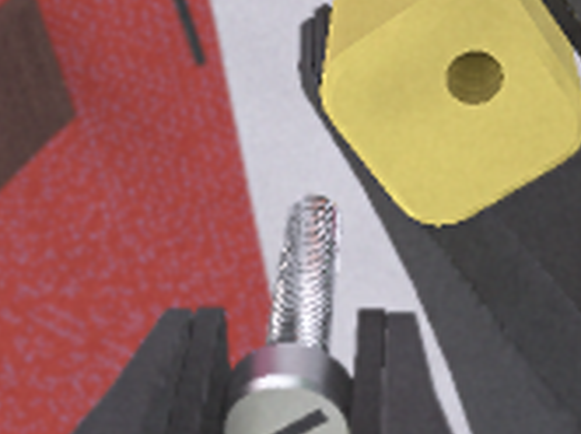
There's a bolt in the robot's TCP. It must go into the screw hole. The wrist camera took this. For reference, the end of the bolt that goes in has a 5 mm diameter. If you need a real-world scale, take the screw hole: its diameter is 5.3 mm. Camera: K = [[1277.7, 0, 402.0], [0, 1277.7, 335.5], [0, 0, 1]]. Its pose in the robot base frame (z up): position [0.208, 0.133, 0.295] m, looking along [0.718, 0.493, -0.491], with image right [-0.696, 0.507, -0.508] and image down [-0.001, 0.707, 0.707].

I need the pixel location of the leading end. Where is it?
(314, 217)
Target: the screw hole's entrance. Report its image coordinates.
(474, 78)
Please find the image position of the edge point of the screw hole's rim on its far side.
(472, 104)
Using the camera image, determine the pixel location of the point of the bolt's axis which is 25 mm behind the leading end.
(292, 391)
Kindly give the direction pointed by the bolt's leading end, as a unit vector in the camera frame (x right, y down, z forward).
[0.01, -0.58, 0.82]
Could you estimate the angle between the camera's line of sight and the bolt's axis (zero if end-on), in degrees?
30°
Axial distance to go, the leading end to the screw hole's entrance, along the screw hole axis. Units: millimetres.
11.2 mm
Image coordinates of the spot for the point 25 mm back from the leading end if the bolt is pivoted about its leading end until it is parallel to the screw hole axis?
(292, 391)
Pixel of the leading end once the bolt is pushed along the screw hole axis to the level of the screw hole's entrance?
(322, 158)
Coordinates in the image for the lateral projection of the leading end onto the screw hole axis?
(479, 132)
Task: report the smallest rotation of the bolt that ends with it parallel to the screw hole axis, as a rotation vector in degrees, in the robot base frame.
[0, 0, 0]
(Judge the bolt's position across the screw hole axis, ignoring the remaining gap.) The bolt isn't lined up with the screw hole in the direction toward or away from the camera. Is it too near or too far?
Too far
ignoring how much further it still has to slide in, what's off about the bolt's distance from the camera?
it's too far
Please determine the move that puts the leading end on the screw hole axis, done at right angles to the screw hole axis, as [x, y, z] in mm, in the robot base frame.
[-13.3, 0.1, -9.6]
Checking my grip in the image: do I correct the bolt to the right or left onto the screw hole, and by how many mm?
Right, 14.0 mm
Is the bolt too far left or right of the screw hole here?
left
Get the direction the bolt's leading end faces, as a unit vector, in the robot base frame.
[0.58, 0.00, -0.81]
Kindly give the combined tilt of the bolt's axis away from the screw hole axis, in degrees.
0°
